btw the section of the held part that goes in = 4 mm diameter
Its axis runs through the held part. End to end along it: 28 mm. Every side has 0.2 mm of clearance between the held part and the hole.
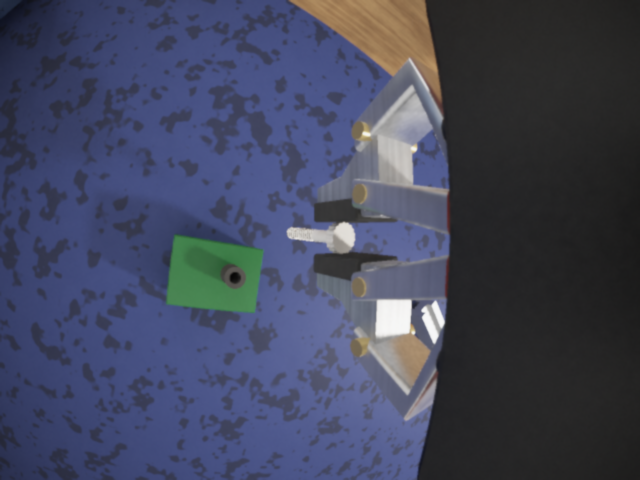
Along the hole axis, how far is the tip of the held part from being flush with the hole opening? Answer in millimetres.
Hard to tell when looking along the axis: roughly 0 to 6 mm. A look from the side would settle it.
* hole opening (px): [235, 277]
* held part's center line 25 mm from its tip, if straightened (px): [324, 233]

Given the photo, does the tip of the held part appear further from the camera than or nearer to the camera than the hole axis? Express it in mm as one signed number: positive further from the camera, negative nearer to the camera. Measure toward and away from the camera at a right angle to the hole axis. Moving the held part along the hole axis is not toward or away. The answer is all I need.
16

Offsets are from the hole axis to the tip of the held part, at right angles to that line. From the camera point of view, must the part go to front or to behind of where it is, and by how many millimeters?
To front, 16 mm
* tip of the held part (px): [291, 232]

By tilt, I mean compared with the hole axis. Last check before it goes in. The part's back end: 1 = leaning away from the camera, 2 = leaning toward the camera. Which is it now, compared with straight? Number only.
1

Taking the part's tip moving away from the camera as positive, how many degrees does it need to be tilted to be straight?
12°
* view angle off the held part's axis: 35 degrees
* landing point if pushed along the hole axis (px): [289, 232]

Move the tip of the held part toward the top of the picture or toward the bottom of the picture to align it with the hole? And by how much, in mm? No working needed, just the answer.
down, 21 mm
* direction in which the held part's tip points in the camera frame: [-0.65, -0.08, 0.75]
